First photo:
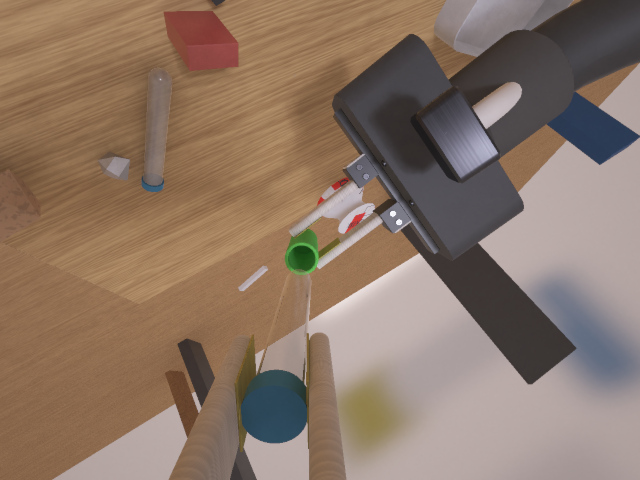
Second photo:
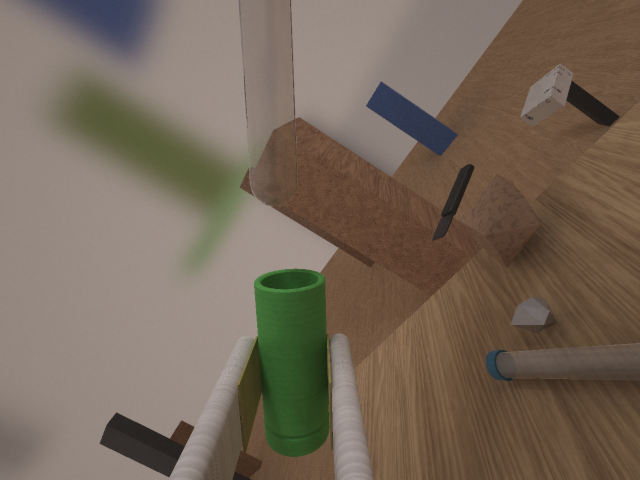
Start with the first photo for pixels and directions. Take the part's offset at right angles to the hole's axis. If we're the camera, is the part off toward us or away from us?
away from us
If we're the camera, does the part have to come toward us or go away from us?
toward us
